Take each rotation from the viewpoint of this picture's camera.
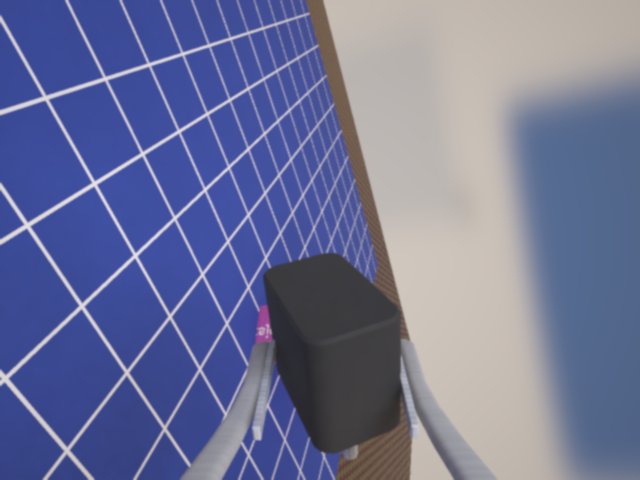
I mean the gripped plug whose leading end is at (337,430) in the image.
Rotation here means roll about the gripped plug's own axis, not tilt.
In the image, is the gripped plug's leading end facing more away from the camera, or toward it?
away
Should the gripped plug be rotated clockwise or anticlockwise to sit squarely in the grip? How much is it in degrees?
23° clockwise
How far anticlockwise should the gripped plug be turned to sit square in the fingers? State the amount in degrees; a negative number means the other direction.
-23
